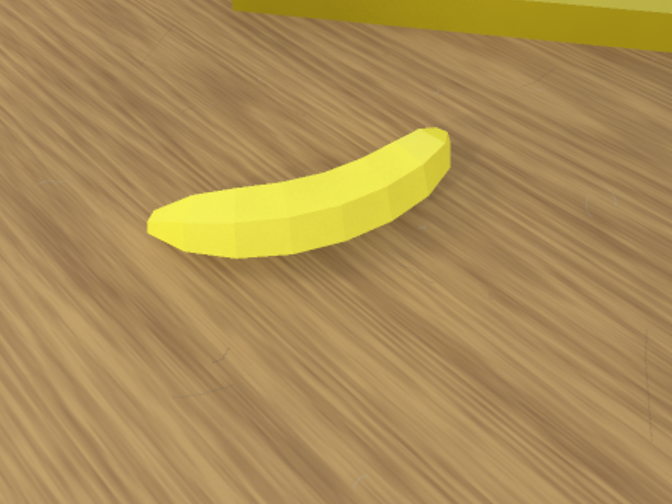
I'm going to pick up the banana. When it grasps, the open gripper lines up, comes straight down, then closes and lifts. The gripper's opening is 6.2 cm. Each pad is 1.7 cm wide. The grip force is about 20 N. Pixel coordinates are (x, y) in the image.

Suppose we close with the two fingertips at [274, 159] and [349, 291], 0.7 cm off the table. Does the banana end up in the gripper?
Yes.
